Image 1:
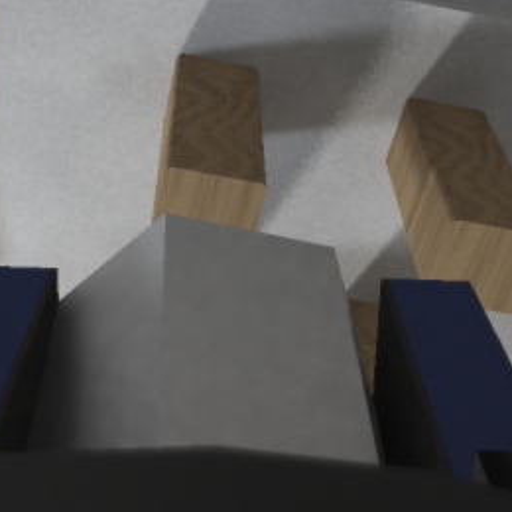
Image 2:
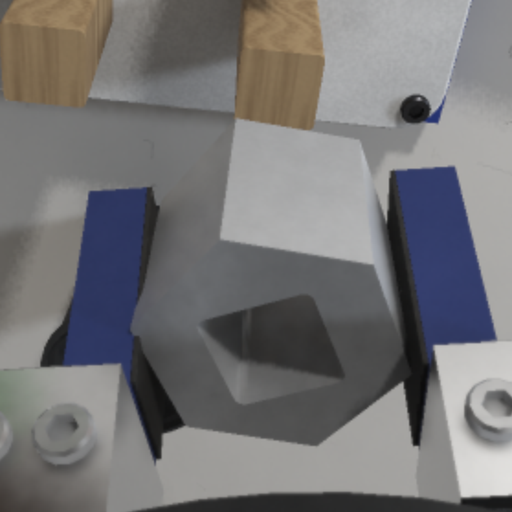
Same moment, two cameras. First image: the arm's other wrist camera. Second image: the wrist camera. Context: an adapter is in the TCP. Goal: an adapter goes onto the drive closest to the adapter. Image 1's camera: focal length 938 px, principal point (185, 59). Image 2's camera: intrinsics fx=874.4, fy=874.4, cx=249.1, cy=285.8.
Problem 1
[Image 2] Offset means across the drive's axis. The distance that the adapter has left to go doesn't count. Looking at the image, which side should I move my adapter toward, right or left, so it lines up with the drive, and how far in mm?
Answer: Right, 0.7 mm
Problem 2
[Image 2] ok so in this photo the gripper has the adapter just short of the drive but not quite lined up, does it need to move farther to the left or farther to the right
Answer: farther to the right
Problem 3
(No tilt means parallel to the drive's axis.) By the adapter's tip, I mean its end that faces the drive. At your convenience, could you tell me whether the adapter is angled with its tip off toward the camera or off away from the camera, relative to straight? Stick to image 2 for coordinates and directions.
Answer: Away
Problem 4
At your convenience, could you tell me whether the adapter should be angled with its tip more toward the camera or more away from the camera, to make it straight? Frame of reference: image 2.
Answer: Toward
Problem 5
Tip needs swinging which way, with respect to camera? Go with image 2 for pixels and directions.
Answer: Toward the camera.
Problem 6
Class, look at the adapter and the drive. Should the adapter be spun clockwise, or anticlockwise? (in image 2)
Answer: clockwise
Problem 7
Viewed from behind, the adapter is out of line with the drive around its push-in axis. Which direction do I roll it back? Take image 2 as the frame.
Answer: Clockwise
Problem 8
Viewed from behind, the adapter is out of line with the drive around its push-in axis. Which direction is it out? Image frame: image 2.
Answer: Counterclockwise
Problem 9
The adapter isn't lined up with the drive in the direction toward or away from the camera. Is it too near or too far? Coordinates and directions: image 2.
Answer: Too far
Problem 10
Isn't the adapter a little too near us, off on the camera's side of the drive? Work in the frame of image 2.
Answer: No
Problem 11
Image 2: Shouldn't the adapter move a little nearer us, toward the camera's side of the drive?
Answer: Yes
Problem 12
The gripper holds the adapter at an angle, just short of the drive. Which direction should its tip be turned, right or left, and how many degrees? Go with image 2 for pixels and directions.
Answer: Left, 2 degrees
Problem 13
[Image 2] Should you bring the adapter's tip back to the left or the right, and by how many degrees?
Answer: The left, 2°
